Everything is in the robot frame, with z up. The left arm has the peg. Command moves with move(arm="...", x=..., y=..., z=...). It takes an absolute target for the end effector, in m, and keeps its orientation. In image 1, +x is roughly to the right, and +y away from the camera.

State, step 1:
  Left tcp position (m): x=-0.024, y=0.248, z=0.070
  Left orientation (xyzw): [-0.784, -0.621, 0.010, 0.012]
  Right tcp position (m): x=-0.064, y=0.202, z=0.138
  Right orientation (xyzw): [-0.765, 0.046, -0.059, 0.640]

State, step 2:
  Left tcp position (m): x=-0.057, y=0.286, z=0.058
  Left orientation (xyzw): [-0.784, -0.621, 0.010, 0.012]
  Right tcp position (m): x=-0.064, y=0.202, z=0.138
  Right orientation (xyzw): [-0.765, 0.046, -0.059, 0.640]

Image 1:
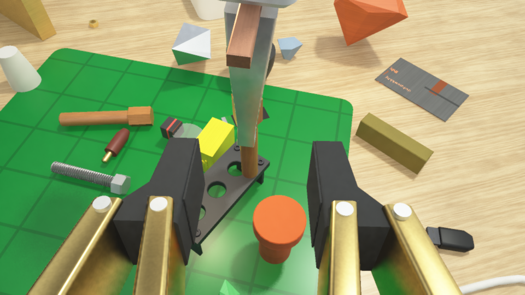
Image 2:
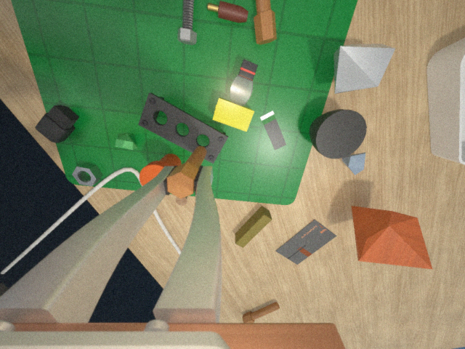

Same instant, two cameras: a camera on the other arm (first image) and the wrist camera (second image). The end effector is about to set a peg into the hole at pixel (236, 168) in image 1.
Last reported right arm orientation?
[-0.765, 0.046, -0.059, 0.640]
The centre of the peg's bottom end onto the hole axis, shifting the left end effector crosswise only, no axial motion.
move(arm="left", x=-0.067, y=0.291, z=0.058)
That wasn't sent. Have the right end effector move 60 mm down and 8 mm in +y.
move(arm="right", x=-0.064, y=0.210, z=0.078)
